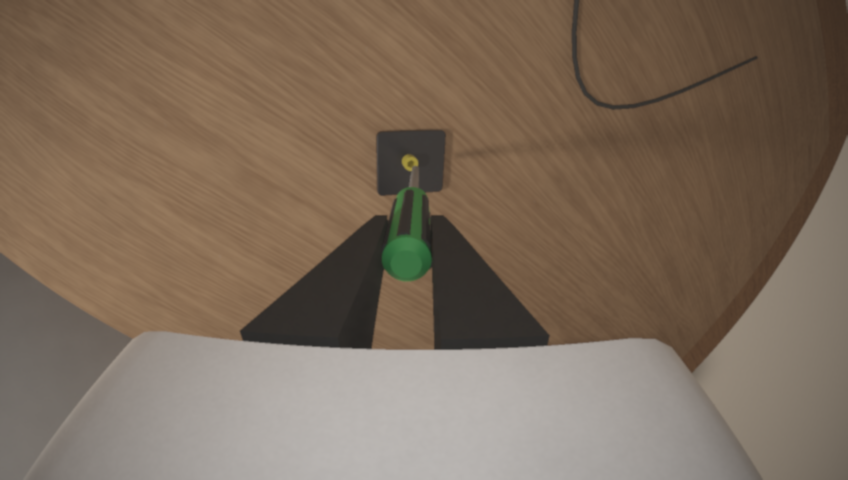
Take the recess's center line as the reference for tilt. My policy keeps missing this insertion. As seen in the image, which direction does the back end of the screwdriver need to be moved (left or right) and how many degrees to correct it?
Right, 15 degrees
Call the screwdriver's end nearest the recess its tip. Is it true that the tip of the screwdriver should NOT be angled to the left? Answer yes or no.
no
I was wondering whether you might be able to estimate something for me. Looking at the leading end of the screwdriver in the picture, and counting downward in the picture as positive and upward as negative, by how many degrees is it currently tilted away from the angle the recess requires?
+7°
